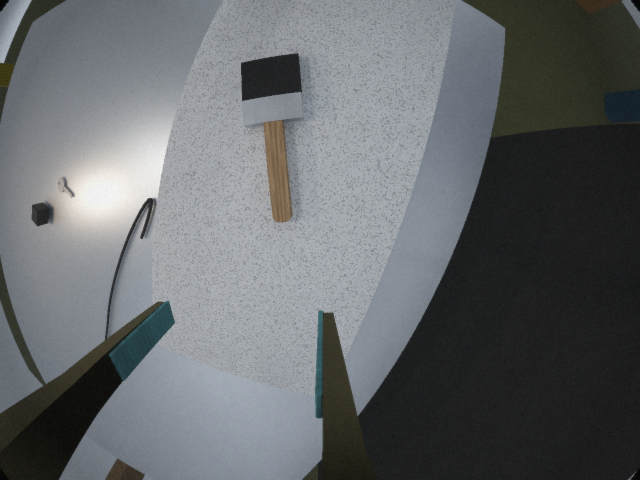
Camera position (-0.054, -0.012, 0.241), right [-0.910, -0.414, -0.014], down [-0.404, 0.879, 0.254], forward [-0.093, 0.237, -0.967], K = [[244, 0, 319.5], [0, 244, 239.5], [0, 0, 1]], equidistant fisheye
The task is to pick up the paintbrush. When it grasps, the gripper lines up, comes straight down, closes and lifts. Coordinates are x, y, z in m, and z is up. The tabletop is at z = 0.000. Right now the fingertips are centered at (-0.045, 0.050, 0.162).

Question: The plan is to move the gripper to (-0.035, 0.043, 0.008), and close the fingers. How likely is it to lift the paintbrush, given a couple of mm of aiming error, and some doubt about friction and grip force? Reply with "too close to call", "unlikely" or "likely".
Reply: too close to call

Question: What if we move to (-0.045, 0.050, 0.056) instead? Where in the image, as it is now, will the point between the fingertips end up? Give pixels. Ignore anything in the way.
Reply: (280, 245)

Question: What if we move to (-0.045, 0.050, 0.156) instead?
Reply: (242, 311)
